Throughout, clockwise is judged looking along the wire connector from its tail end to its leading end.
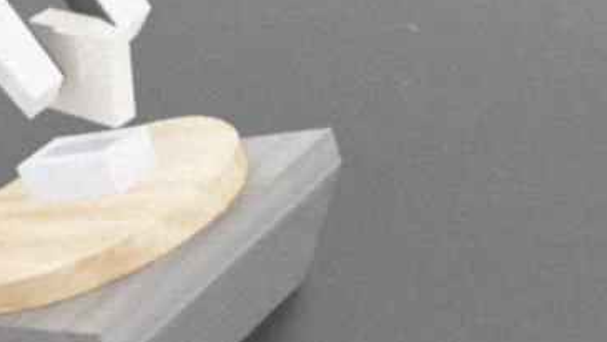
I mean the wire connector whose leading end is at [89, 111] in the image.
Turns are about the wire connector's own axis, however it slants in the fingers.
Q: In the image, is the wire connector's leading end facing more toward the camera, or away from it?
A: away

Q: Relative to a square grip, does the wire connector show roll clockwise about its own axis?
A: no
